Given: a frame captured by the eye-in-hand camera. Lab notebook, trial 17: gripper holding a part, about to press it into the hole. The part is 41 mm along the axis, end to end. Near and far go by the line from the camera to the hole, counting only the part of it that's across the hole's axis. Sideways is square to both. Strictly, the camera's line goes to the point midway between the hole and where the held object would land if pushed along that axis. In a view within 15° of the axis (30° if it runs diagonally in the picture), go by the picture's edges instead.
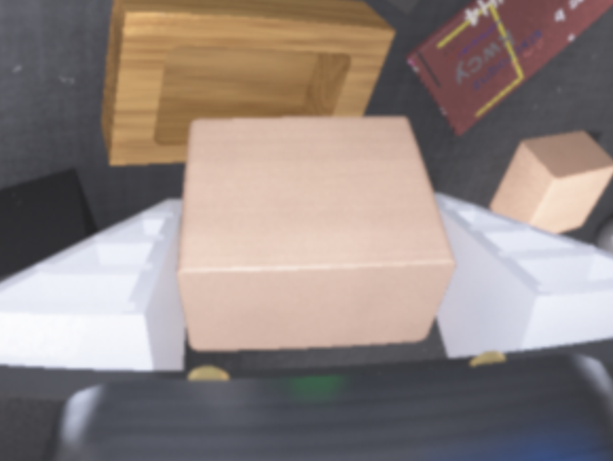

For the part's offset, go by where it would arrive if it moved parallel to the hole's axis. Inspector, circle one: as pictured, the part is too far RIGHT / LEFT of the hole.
Right

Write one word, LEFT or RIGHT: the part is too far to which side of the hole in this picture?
RIGHT

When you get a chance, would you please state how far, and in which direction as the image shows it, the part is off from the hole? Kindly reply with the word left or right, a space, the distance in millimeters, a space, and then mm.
right 1.2 mm

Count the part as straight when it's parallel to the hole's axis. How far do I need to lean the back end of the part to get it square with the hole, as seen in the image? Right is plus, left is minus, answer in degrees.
16°

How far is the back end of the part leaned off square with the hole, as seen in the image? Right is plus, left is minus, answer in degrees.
-16°

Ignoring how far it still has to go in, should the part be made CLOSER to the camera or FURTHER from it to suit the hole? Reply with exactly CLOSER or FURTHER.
CLOSER

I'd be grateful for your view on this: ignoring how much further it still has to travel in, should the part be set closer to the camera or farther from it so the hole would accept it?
closer

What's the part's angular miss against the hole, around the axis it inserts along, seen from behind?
14 degrees counterclockwise

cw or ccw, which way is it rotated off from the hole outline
ccw

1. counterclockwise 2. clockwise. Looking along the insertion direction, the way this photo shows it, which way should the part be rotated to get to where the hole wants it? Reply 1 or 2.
2

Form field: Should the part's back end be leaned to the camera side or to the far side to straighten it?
The back end should be leaned 8° to the far side.

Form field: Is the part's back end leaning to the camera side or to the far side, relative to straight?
The back end leans 8° to the camera side.
